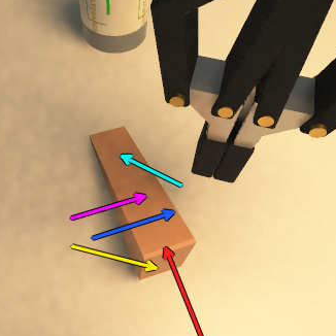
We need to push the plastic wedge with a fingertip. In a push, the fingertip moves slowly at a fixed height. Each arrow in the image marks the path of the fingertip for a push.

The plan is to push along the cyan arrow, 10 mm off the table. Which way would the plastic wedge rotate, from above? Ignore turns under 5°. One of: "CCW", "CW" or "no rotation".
CCW

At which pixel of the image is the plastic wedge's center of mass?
(140, 206)

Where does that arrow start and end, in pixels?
From (180, 185) to (122, 156)
